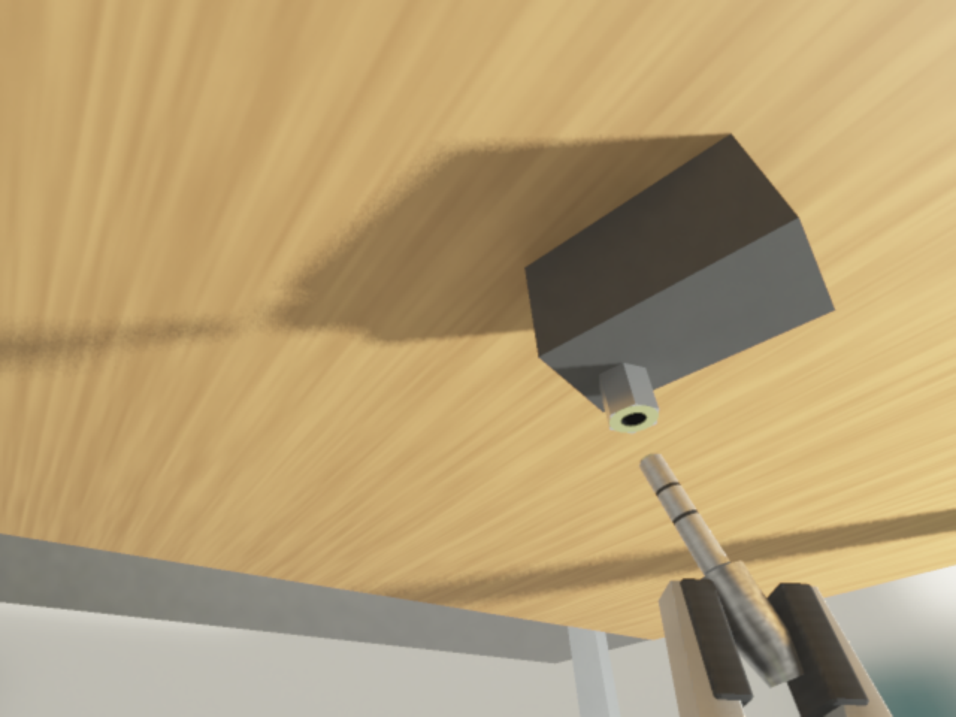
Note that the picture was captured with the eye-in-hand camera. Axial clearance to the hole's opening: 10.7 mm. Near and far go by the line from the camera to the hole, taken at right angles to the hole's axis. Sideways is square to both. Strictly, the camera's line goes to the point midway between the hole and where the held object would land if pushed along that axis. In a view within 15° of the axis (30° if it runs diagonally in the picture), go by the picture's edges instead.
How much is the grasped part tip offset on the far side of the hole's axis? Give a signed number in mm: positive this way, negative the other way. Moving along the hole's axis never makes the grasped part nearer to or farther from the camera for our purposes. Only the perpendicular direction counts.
2
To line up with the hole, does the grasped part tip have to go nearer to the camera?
yes
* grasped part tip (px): (648, 458)
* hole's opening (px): (633, 419)
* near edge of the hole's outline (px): (631, 412)
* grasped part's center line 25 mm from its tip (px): (706, 551)
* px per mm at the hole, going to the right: 3.9
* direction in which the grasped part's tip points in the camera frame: [-0.29, -0.70, 0.65]
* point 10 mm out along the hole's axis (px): (643, 452)
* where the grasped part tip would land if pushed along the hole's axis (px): (637, 423)
